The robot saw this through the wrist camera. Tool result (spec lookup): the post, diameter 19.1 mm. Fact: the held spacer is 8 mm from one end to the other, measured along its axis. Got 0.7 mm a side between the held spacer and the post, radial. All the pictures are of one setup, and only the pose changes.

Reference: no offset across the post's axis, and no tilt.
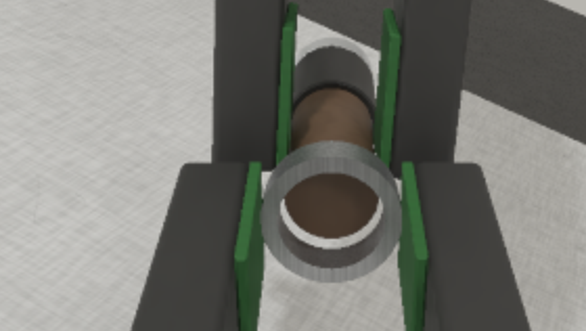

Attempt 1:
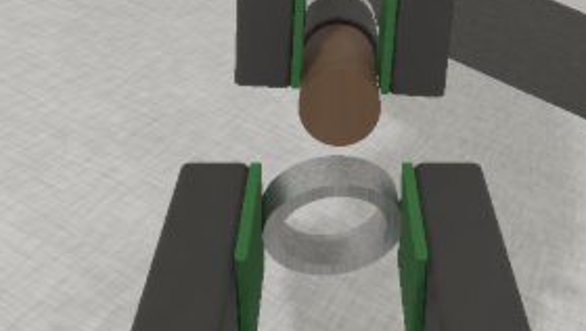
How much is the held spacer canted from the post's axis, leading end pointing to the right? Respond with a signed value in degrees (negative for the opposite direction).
-6
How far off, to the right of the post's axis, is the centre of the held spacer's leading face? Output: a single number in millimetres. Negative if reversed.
-2.3
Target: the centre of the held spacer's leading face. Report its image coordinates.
(329, 201)
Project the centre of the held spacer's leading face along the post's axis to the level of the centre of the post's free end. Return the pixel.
(329, 135)
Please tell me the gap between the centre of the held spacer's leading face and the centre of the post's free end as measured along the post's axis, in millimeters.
33.7

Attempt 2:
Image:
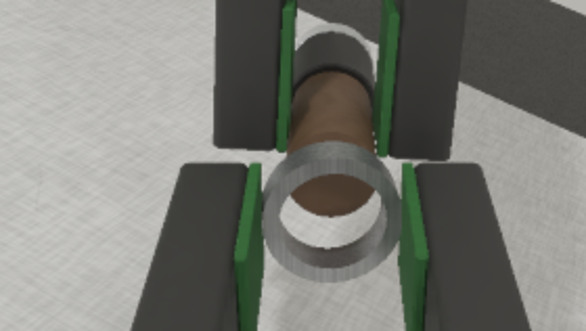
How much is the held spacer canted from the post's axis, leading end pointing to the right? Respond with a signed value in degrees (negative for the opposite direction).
-5
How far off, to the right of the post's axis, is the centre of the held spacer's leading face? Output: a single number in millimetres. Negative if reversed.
-0.3
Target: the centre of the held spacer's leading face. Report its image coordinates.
(329, 202)
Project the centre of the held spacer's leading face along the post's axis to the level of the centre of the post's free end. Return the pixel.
(329, 189)
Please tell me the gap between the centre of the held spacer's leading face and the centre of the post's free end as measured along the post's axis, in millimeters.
6.1

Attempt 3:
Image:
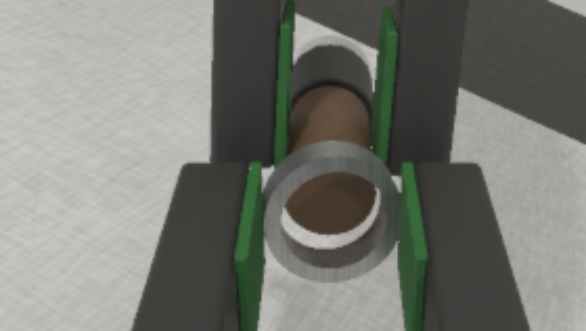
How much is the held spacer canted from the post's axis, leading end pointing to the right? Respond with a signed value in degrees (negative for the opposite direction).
-8
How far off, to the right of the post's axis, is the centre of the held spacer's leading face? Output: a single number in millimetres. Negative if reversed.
0.0
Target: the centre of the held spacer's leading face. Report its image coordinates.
(329, 203)
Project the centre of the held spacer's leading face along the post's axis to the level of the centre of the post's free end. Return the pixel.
(329, 194)
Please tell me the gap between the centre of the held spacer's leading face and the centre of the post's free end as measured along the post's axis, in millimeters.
3.8

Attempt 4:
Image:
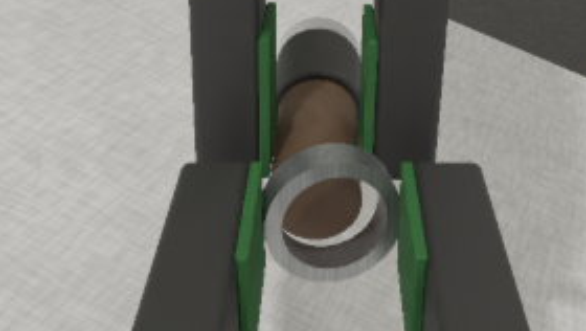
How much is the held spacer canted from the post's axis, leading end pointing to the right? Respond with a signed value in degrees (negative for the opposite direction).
-11
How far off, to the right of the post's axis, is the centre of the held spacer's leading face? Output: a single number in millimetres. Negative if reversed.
2.5
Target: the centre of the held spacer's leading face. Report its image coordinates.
(327, 202)
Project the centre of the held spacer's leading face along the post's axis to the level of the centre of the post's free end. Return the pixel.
(327, 190)
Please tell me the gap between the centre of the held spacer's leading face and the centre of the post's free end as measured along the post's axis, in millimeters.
4.4
